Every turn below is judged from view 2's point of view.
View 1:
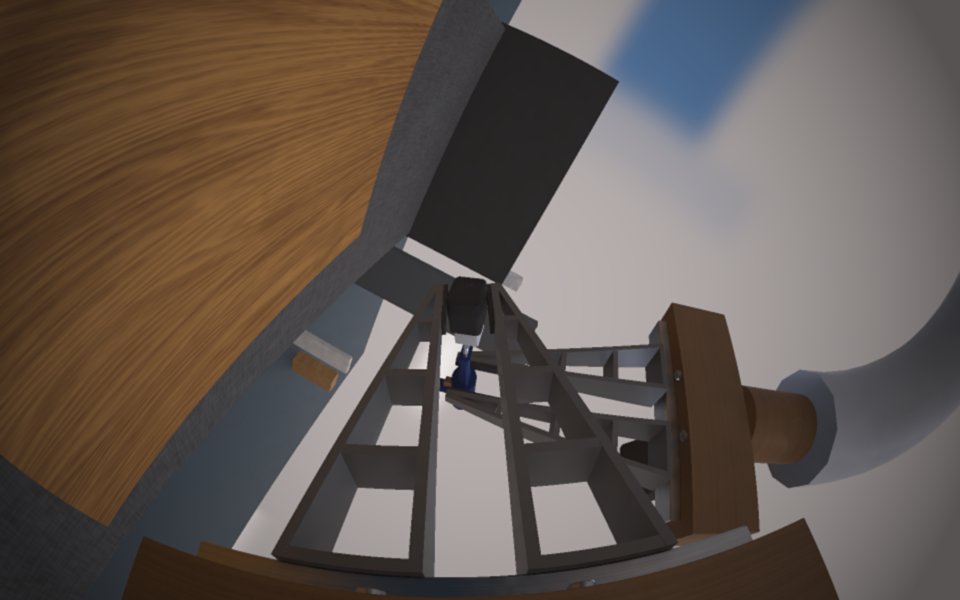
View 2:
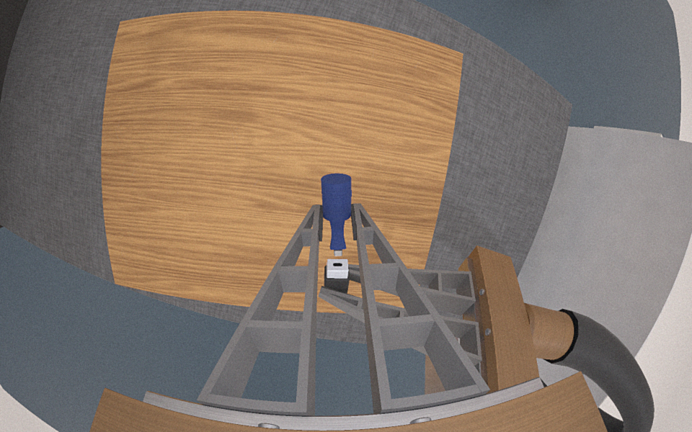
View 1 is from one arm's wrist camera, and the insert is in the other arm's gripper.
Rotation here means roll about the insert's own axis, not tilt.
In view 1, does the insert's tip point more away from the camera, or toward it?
toward

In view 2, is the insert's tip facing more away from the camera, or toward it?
away
